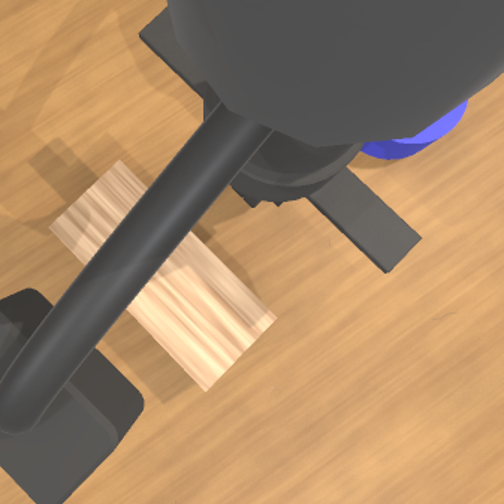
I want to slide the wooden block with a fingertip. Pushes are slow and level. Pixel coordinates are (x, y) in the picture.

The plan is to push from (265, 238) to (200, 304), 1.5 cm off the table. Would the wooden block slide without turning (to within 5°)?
No.
